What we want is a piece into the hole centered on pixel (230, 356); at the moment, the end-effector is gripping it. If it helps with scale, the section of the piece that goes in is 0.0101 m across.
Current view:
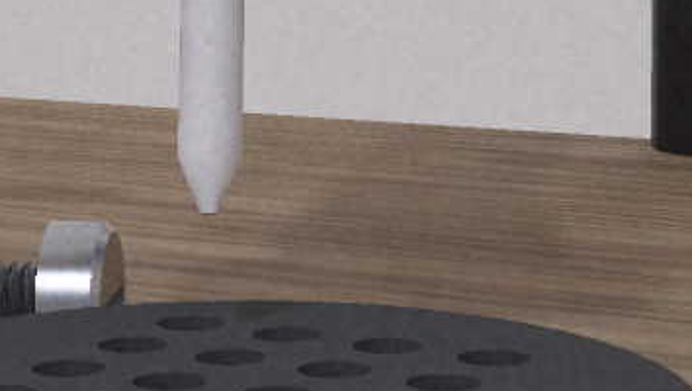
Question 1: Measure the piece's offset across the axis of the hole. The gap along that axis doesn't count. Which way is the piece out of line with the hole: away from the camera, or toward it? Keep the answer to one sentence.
It is out of line away from the camera.
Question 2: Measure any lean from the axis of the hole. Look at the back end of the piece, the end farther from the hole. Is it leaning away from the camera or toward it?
Away
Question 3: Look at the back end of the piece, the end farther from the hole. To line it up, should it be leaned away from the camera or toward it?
Toward it
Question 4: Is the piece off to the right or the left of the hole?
It's off to the left.
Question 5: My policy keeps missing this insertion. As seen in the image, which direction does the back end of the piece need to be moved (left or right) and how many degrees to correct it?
Left, 1.6 degrees
